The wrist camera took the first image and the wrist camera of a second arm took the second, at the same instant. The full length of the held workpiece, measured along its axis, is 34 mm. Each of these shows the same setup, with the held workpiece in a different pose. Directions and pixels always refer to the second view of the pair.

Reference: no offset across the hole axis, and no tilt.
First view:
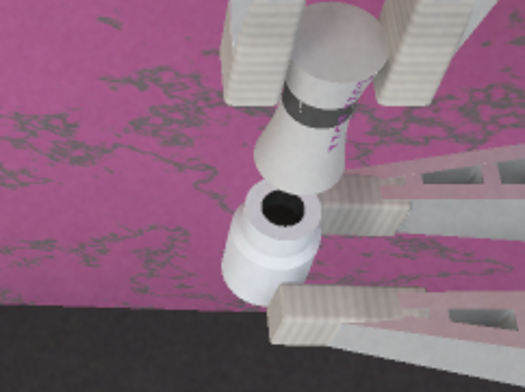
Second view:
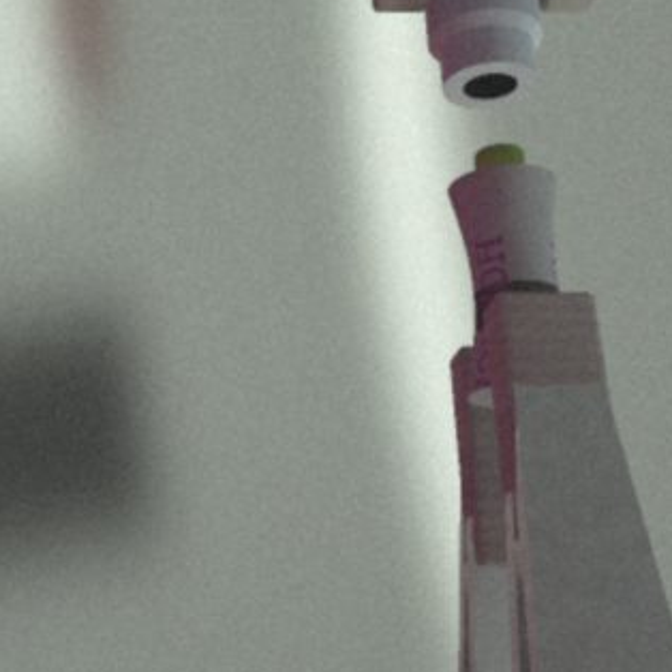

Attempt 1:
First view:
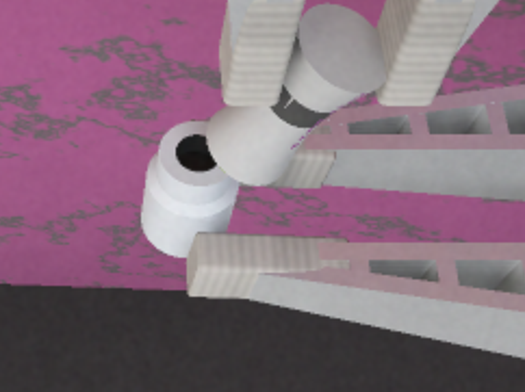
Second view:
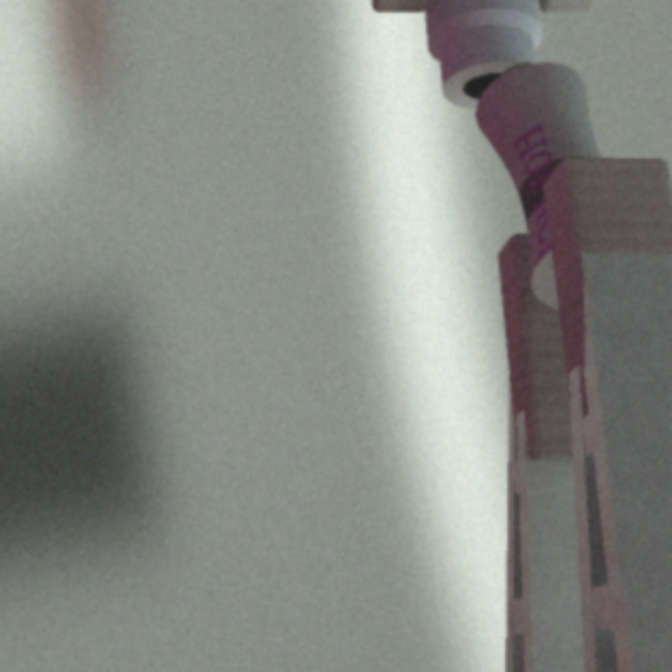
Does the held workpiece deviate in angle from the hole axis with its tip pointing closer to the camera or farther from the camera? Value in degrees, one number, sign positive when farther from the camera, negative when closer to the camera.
17

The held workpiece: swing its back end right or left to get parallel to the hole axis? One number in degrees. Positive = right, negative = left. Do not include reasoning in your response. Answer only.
-9

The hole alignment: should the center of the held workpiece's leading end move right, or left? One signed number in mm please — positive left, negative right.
4.2
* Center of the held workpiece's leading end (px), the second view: (521, 80)
